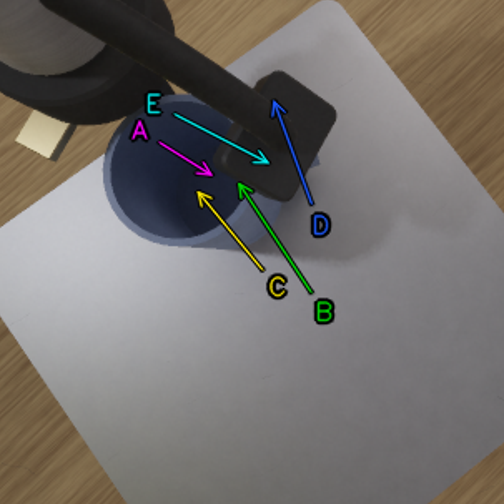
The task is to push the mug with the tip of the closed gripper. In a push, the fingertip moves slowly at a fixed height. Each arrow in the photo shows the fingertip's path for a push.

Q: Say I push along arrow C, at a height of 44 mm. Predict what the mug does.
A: It slides, and turns clockwise by about 25° (seen from above).
